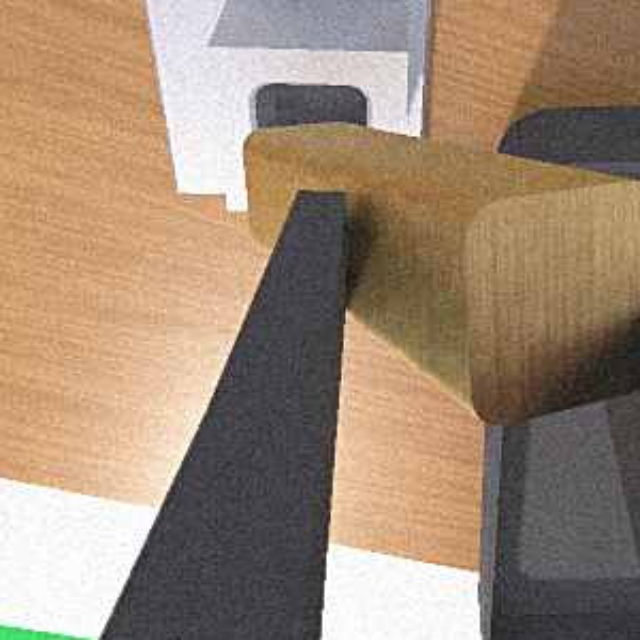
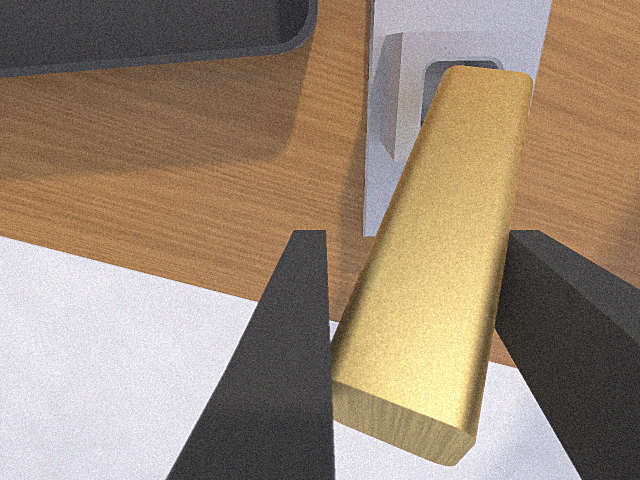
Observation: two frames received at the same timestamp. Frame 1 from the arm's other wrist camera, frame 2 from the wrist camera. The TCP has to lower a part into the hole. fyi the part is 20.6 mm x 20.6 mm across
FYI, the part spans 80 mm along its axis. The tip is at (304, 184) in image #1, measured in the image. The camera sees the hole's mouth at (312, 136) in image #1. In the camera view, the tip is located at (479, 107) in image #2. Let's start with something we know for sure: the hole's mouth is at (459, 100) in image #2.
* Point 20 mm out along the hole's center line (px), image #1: (302, 197)
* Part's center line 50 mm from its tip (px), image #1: (426, 239)
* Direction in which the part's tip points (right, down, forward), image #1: [-0.40, -0.21, 0.89]
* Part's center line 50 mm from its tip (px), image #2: (435, 259)
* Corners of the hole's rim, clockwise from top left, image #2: (427, 61), (502, 60), (489, 136), (419, 137)
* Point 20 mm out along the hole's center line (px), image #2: (485, 110)
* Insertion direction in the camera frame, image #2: [0.00, -0.44, 0.90]
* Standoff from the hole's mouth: 16 mm
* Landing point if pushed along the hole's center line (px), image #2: (459, 100)
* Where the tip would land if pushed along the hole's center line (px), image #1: (312, 136)
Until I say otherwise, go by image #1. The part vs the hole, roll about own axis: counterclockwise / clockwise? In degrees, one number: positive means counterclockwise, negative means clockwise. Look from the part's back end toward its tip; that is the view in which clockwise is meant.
-1
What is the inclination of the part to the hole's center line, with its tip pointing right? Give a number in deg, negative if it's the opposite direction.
-18
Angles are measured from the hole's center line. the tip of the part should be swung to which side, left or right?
right
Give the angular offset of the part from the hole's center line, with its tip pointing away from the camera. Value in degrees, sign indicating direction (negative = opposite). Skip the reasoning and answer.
+30
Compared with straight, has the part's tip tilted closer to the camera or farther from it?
Farther from the camera.
